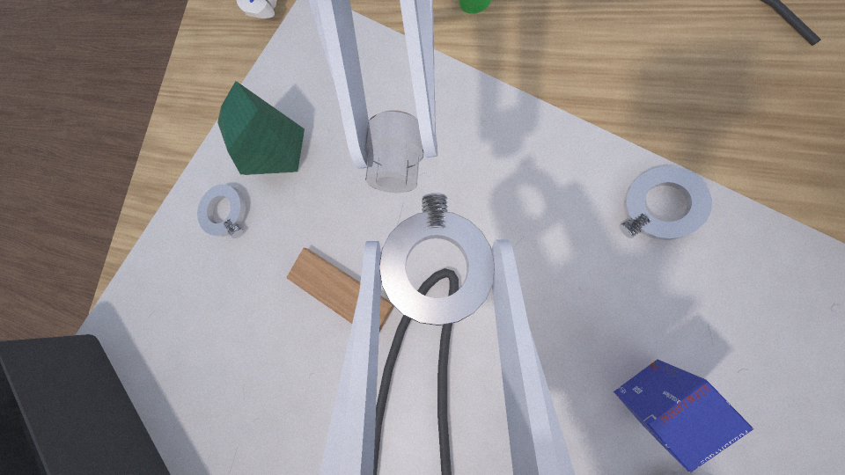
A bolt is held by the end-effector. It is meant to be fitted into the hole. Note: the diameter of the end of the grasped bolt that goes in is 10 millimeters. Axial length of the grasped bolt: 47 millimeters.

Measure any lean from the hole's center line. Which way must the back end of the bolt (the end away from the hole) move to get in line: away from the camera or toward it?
Toward it
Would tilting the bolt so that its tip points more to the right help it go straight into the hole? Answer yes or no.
yes
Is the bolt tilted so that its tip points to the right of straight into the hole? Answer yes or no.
no
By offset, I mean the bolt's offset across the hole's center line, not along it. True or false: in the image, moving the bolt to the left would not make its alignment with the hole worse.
True
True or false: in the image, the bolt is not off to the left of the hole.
True
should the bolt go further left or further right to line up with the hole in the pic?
further left
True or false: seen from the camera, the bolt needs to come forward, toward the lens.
True
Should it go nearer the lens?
Yes
